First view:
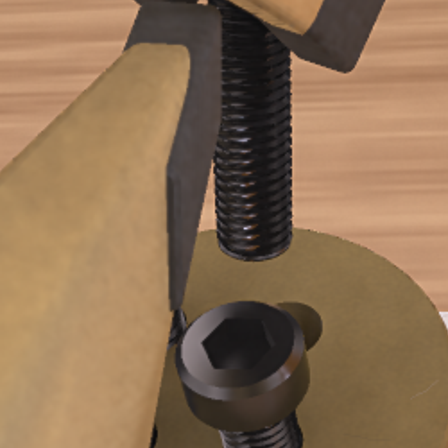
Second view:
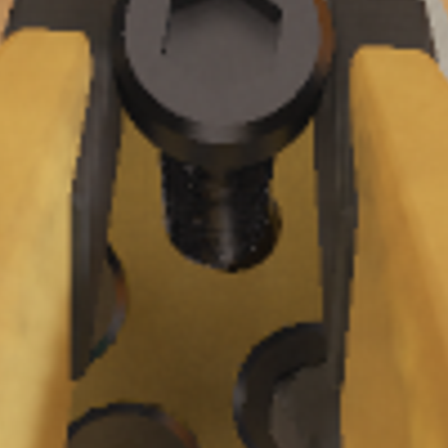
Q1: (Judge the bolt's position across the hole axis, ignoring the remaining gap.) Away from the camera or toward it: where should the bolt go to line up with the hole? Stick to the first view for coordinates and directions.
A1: Toward it
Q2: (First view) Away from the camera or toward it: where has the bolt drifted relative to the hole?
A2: Away from it
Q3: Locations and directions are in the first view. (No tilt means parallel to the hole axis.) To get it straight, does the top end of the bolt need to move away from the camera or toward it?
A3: Toward
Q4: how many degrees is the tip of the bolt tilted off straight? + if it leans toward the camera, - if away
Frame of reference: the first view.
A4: +9°
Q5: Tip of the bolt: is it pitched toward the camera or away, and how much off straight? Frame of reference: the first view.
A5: Toward, 9°
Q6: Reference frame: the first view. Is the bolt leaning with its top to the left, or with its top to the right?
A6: Top to the right
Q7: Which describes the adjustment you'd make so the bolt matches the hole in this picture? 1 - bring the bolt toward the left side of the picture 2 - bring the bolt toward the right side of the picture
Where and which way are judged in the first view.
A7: 2
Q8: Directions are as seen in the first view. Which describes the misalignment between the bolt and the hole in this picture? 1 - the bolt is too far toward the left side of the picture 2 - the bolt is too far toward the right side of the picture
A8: 1
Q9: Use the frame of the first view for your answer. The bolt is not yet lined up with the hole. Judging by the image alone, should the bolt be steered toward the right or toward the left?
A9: Toward the right
